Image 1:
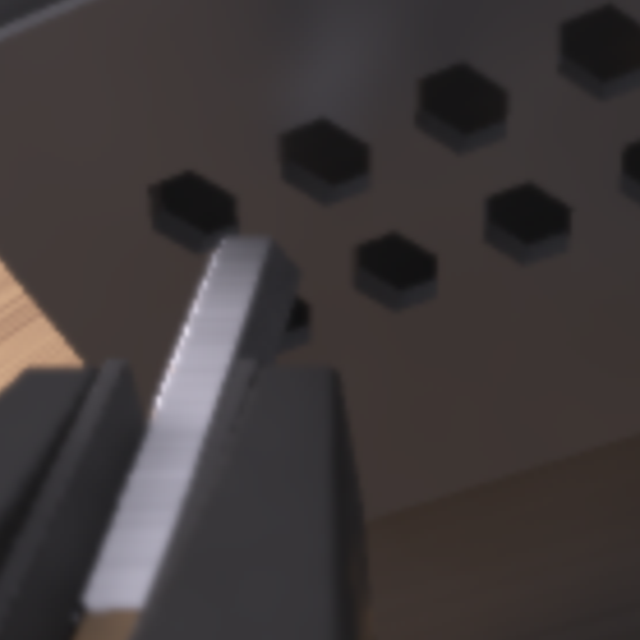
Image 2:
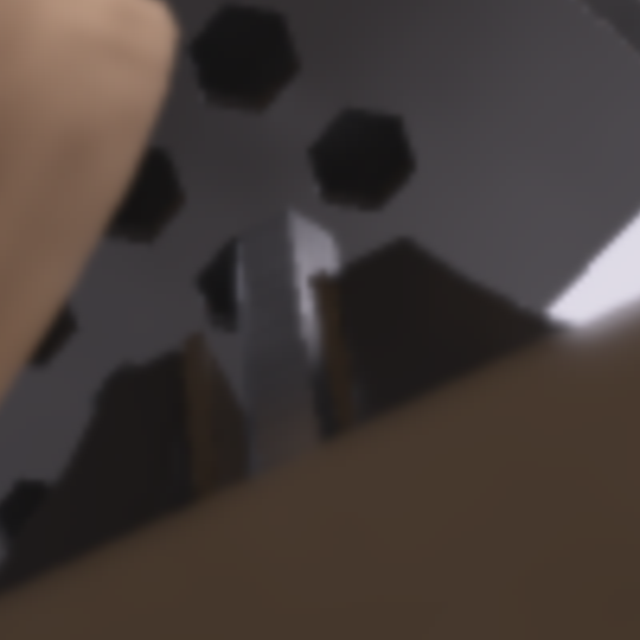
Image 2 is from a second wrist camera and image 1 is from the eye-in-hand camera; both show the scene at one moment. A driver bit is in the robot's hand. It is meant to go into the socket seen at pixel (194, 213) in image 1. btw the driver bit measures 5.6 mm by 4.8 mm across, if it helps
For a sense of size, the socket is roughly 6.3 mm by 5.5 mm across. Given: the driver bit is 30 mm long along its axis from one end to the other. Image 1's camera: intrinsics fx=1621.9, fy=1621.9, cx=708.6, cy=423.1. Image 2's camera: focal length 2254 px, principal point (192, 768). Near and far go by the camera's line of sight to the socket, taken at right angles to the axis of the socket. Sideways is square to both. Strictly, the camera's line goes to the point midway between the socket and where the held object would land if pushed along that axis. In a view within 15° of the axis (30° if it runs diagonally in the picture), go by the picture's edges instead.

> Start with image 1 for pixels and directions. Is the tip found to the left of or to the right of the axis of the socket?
right
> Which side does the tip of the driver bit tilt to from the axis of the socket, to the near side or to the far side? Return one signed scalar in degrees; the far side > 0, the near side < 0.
1
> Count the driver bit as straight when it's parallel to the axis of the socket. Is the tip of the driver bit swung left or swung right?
It's swung left.
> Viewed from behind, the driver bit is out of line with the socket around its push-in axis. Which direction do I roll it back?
Counterclockwise
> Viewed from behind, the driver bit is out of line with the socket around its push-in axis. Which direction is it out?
Clockwise
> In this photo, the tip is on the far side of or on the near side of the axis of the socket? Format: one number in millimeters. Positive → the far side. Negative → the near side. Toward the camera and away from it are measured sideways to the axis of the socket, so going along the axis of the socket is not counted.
-3.2
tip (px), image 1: (255, 269)
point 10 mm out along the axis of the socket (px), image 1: (148, 303)
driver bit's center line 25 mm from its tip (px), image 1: (155, 560)
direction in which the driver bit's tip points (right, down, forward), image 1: [-0.03, -0.62, 0.78]
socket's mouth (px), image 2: (362, 160)
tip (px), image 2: (284, 257)
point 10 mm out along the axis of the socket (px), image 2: (384, 222)
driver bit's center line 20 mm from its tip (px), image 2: (303, 421)
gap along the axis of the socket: 7.0 mm
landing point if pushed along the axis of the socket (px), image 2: (273, 212)
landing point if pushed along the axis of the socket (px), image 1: (282, 208)
